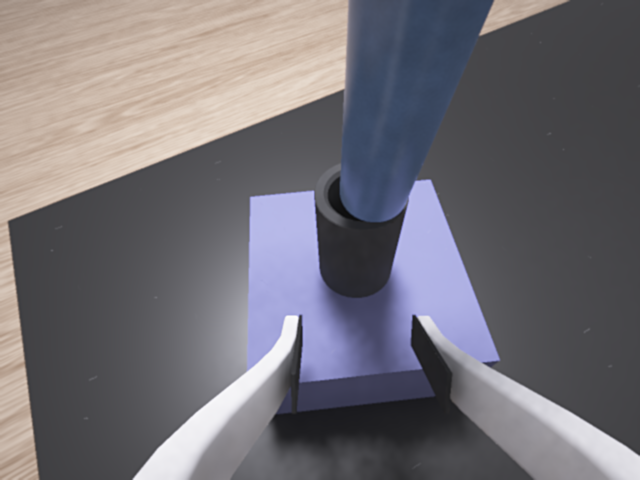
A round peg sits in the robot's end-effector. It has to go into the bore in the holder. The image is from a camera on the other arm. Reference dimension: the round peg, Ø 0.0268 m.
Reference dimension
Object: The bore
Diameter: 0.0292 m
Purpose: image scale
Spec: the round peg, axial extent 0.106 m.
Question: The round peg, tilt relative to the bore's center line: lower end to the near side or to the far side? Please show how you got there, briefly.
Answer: If it were straight, the round peg would be seen about 43° from end-on
It's seen about 29° from end-on
Its back end leans 43 - 29 = 14° to the near side, so its lower end points to the far side
Final answer: Far side
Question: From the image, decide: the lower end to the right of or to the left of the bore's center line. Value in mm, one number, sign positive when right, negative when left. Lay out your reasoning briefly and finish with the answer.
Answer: Lower end at (373, 191), bore at (361, 192)
Gap along the axis ≈ 9.3 mm
Pushed straight in, it lands at (371, 206)
Its miss has a component of 12.0 px right
Scale that way ≈ 2.38 px/mm
Offset = 12.0 / 2.38 = 5.0 mm
Final answer: 5.0
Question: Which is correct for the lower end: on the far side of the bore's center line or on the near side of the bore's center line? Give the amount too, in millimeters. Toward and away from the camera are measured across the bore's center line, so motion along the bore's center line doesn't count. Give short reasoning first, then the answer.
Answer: Lower end at (373, 191), bore at (361, 192)
Gap along the axis ≈ 9.3 mm
Pushed straight in, it lands at (371, 206)
Its miss has a component of 13.1 px to the near side
Scale that way ≈ 1.77 px/mm
Offset = 13.1 / 1.77 = 7.4 mm
Final answer: Near side, 7.4 mm
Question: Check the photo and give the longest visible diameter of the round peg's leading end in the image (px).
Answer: 68 px
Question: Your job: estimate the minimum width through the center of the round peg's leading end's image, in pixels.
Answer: 60 px
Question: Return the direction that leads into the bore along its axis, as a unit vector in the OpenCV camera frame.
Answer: [0.04, 0.58, 0.82]
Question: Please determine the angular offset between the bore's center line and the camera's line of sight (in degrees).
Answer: 43°
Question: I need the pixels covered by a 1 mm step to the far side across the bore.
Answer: 1.7
